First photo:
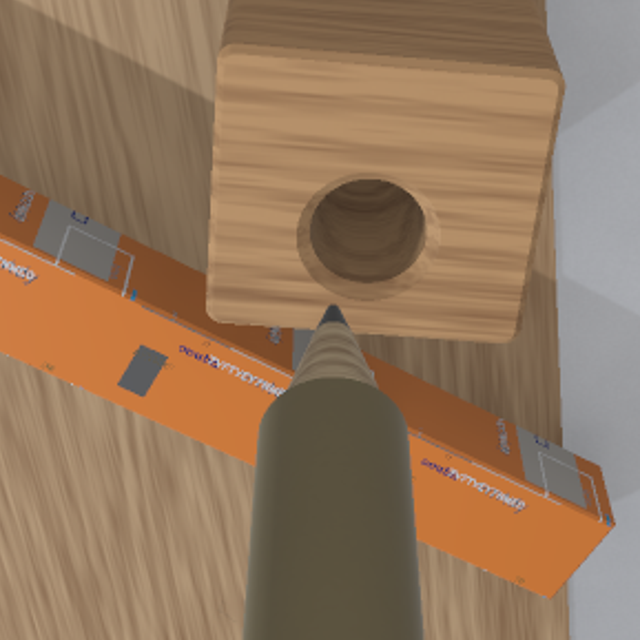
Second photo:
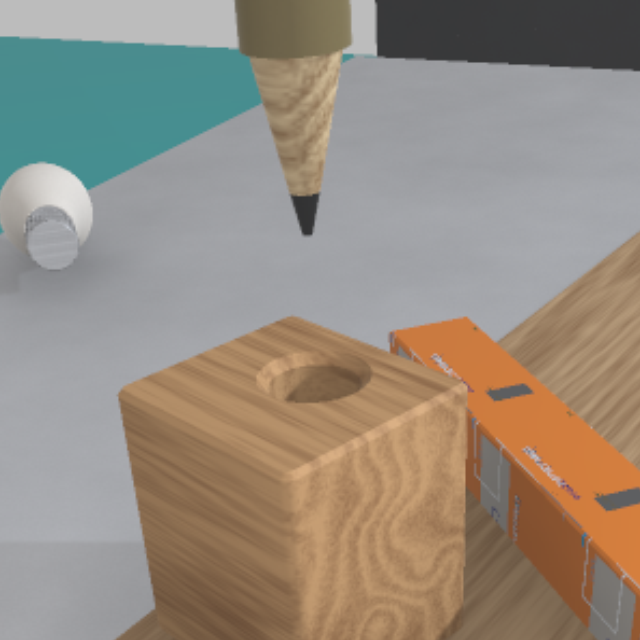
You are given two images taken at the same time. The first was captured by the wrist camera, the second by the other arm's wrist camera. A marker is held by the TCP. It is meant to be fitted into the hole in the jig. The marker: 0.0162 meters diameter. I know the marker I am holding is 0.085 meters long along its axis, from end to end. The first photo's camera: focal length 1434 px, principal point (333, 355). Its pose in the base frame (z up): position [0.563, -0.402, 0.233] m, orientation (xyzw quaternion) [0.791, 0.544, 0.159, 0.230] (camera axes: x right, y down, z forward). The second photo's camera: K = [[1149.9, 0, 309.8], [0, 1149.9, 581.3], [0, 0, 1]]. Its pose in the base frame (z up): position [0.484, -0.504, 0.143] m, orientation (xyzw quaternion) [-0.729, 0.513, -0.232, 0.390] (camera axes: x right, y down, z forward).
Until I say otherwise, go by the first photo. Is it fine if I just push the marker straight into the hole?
No. Shift the marker 4.9 mm right and 4.7 mm away from the camera. Then guide it straight in.
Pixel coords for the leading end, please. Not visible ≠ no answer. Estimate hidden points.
(333, 309)
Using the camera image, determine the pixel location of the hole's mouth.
(368, 238)
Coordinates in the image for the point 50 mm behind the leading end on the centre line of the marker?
(333, 581)
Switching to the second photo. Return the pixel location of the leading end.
(307, 234)
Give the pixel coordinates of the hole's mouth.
(314, 375)
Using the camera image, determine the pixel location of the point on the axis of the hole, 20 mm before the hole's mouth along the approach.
(306, 265)
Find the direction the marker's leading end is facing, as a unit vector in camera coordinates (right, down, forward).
[0.06, 0.81, 0.59]
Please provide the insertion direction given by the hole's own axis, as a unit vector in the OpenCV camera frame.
[0.06, 0.81, 0.59]
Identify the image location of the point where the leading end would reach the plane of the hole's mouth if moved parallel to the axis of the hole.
(317, 393)
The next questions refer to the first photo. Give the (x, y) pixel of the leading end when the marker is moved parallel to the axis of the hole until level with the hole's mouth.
(333, 209)
